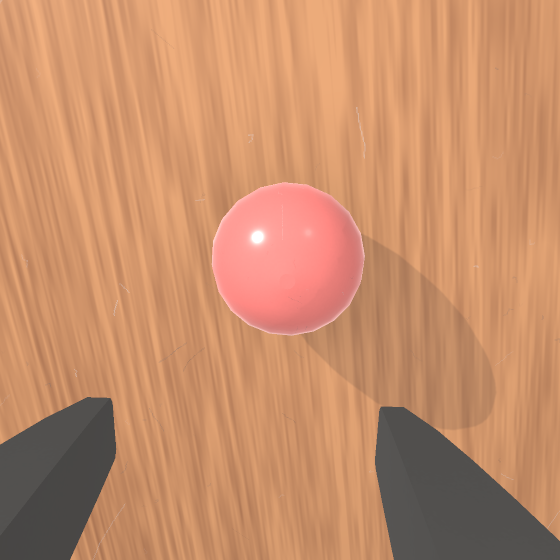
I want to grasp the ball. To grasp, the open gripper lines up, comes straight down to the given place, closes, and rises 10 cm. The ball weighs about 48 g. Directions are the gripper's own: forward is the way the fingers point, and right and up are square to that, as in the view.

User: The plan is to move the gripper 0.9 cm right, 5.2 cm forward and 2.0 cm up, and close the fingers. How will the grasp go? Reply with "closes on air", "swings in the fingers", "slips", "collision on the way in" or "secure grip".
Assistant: secure grip

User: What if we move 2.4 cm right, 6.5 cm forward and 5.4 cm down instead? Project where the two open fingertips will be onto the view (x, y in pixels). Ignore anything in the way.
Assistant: (231, 455) and (400, 460)

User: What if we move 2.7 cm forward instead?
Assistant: (142, 378) and (363, 385)

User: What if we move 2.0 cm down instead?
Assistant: (119, 487) and (371, 496)

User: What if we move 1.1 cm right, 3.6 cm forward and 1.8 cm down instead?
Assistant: (184, 413) and (389, 419)

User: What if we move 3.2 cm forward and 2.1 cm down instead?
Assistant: (149, 428) and (357, 434)

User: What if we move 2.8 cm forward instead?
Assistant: (143, 376) and (363, 383)
